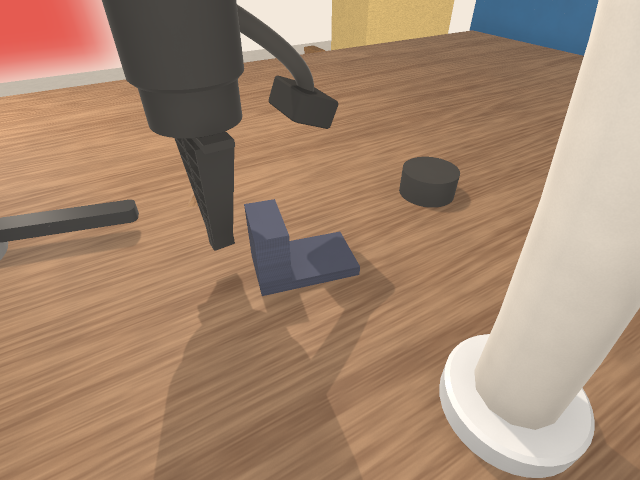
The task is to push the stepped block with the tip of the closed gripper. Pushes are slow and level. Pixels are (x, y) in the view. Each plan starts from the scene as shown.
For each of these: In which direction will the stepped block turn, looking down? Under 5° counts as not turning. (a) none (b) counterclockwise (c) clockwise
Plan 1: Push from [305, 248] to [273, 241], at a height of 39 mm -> c
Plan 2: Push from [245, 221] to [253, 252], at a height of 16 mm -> b
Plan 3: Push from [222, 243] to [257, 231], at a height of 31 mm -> c
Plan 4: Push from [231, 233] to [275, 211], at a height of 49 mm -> c
